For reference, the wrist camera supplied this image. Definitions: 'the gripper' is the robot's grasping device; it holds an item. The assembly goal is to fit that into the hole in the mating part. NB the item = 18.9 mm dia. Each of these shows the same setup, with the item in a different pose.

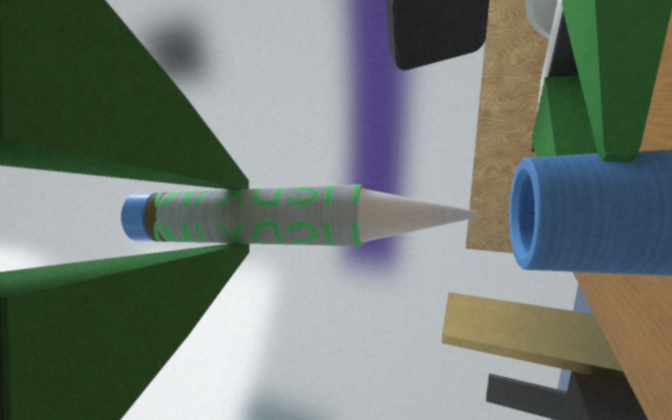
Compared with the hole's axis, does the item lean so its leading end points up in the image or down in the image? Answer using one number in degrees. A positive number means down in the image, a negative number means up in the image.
0.0
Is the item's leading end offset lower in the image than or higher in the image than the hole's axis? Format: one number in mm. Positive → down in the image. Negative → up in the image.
0.0
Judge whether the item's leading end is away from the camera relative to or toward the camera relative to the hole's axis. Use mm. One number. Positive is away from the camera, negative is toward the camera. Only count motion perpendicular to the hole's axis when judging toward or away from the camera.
0.0
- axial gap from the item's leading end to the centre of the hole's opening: 10.6 mm

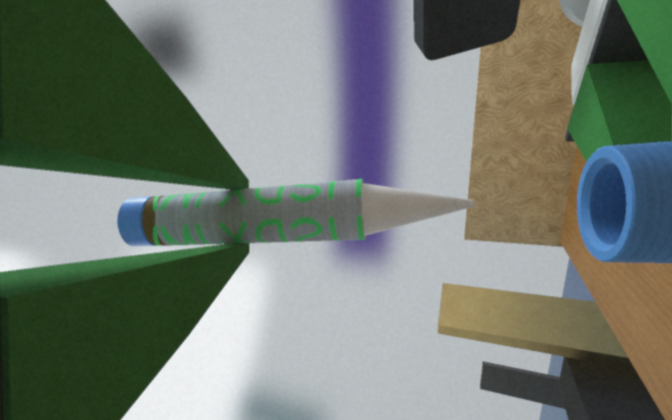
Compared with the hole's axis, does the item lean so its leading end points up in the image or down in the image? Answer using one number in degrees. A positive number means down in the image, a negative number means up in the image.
-1.6
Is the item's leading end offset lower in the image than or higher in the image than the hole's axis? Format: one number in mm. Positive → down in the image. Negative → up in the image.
-1.4
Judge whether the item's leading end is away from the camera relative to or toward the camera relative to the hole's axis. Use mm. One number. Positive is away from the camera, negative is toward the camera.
1.2
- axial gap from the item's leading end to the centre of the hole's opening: 28.1 mm

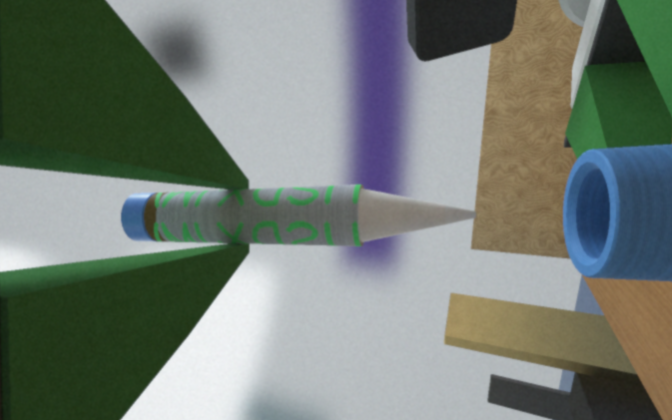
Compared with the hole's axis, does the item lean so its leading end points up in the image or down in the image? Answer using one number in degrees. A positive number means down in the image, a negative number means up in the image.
0.0
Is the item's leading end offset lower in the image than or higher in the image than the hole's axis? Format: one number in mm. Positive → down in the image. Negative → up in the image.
-0.1
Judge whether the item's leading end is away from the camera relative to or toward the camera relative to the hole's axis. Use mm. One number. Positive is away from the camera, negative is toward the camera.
8.8
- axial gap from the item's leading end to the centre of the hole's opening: 20.9 mm

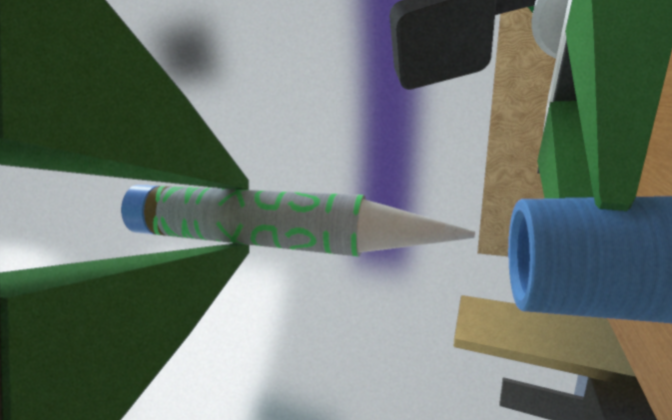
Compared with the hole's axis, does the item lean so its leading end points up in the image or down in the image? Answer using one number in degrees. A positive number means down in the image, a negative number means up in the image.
4.3
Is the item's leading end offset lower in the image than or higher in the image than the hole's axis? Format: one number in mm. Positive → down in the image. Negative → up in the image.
-5.1
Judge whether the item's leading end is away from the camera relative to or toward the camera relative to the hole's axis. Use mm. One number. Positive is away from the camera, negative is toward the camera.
-0.5
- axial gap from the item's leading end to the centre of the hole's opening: 10.2 mm

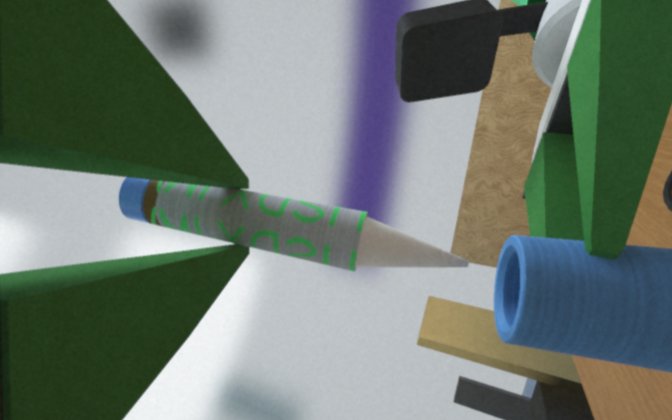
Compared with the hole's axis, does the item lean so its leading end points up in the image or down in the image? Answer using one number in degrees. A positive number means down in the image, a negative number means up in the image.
5.8
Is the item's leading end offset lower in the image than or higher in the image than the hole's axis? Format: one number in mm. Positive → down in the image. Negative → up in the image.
-5.3
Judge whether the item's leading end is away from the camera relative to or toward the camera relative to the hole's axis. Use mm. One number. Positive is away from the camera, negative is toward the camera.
1.6
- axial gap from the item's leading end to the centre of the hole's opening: 9.5 mm

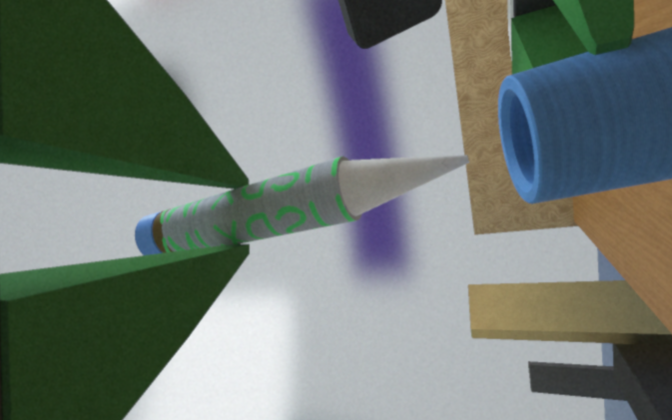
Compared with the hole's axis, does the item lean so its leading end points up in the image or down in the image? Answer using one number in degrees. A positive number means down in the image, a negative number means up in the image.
-1.3
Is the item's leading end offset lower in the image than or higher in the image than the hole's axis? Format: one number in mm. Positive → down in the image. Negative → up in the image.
1.4
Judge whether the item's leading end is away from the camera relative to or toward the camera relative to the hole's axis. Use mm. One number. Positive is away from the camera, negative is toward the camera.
2.2
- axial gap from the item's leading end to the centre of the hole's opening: 9.6 mm

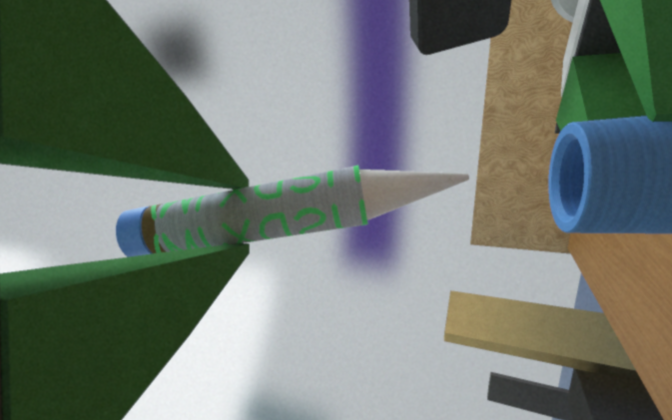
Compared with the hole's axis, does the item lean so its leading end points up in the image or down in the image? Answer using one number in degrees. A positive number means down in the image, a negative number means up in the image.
-8.2
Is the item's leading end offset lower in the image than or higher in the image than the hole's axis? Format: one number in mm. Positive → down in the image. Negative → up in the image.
-1.6
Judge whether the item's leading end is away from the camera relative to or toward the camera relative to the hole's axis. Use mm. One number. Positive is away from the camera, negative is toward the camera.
1.2
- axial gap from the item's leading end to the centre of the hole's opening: 22.8 mm

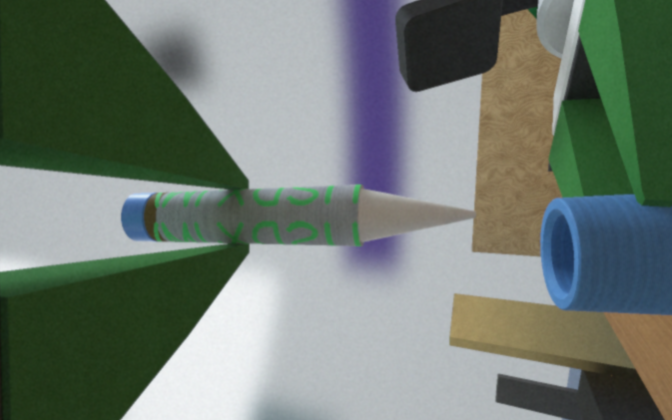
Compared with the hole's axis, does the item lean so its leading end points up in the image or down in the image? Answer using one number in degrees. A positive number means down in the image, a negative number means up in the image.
1.9
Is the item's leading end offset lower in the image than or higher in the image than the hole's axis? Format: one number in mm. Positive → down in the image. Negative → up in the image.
-10.9
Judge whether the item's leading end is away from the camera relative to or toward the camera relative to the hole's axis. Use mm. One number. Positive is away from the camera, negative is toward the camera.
-4.1
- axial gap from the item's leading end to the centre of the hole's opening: 18.7 mm
